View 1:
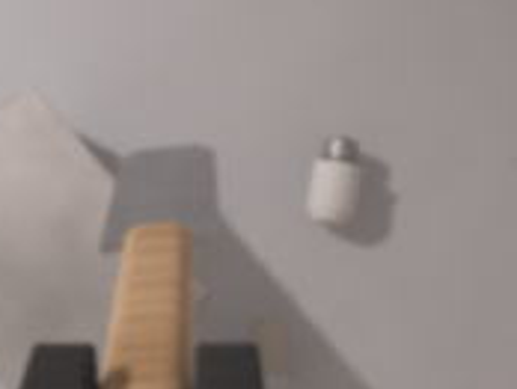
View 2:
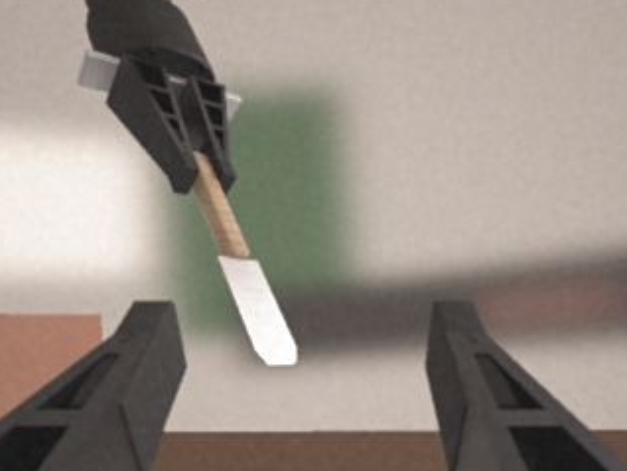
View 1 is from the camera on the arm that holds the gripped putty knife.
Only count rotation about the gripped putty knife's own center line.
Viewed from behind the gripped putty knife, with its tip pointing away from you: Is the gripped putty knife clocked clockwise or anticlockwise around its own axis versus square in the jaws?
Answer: Anticlockwise
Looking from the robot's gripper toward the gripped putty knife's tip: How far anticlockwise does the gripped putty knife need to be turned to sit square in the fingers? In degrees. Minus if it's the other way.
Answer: -6
